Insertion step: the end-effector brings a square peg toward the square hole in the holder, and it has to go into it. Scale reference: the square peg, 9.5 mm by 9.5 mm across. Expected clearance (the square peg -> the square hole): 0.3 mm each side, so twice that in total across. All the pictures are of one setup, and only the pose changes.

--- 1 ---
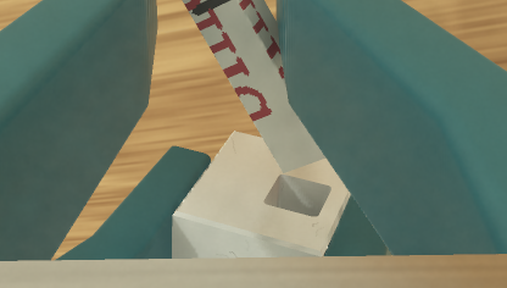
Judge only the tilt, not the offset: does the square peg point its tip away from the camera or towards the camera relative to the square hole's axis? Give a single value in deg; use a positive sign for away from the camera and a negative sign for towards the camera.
-10
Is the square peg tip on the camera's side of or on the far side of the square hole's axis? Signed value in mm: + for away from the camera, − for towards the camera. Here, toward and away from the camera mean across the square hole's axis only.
0.3
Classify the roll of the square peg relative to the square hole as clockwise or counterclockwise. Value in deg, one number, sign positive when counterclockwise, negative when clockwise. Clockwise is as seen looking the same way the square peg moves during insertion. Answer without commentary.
3
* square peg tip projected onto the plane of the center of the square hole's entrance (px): x=307, y=194

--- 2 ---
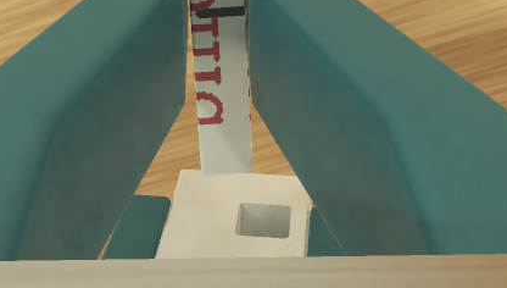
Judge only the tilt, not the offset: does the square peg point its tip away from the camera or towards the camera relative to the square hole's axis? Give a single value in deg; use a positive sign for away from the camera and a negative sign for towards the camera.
1
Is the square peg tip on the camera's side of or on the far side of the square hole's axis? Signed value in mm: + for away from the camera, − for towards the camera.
2.1
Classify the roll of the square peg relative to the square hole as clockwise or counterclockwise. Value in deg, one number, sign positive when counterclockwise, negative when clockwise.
11
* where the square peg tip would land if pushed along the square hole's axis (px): x=226, y=213

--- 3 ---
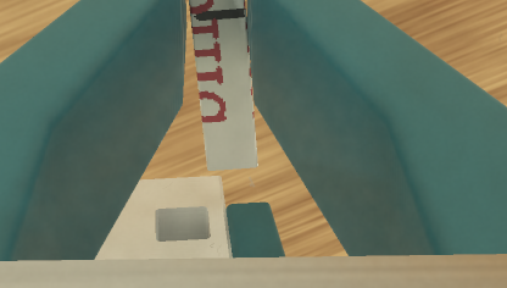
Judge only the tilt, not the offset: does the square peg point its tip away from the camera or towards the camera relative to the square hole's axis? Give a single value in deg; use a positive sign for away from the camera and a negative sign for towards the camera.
4
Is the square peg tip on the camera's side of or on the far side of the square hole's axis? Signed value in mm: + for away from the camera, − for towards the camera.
5.1
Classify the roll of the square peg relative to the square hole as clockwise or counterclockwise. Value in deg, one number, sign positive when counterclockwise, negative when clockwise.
-4
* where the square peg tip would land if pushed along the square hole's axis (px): x=232, y=206
